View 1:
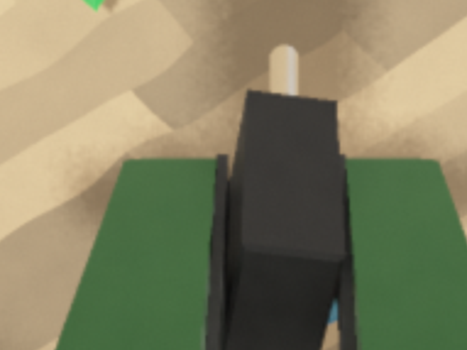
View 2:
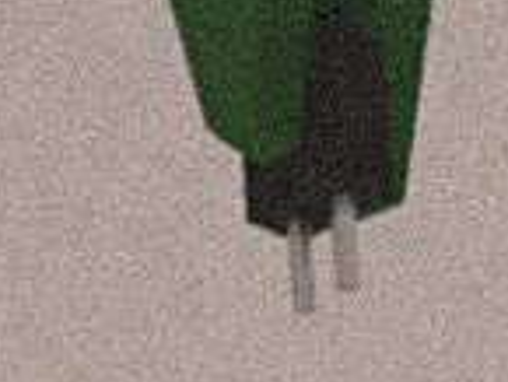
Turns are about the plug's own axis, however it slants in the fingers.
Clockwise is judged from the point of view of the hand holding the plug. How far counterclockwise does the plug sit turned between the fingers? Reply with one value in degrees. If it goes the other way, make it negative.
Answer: -9
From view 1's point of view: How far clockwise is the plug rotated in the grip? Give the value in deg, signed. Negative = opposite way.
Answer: +9
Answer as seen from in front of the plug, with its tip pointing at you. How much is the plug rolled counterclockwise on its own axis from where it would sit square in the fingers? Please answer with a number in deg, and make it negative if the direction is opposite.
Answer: +9
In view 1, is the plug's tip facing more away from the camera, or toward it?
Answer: away
